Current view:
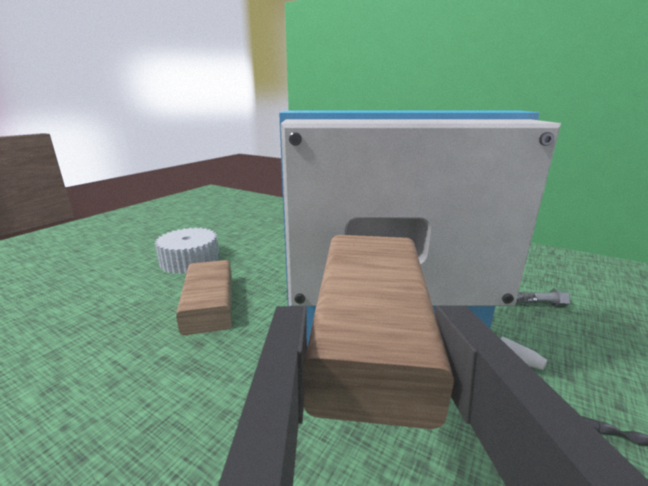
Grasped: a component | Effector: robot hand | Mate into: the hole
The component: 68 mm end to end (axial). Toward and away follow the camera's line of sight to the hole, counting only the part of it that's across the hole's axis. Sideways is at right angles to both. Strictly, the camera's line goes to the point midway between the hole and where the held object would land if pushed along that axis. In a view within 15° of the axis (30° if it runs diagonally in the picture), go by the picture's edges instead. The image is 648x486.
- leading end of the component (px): (371, 257)
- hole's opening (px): (386, 242)
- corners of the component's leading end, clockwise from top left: (331, 234), (415, 238), (410, 280), (330, 275)
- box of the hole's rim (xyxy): [345, 219, 429, 263]
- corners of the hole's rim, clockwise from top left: (347, 219), (429, 219), (424, 263), (345, 263)
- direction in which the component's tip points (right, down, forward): [0.12, -0.41, 0.90]
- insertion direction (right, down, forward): [0.00, -0.39, 0.92]
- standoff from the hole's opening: 13 mm
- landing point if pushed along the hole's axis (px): (367, 244)
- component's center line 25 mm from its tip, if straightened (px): (381, 290)

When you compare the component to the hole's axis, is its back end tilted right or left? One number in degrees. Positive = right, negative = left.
-7

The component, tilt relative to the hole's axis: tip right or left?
right
